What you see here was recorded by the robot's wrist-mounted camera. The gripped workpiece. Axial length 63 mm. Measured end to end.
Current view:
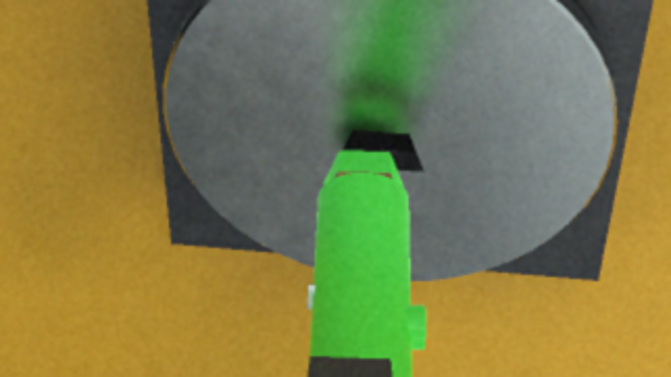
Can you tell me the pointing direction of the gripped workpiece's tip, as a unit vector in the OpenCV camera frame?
[0.05, -0.61, 0.79]
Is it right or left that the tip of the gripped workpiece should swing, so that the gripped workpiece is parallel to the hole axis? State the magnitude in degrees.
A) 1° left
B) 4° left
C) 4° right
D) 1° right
C
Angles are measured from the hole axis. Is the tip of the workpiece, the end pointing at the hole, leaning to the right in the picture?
No
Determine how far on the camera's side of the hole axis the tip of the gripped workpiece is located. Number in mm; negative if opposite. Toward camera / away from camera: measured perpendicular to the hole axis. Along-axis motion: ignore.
0
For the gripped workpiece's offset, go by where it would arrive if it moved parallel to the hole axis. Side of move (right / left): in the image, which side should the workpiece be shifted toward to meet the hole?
Right
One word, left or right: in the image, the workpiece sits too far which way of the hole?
left
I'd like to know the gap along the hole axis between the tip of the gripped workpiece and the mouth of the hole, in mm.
3 mm
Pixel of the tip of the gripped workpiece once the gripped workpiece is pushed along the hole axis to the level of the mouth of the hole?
x=366, y=149
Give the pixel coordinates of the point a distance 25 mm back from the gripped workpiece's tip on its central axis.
x=360, y=336
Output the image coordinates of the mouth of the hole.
x=380, y=150
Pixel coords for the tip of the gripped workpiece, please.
x=363, y=166
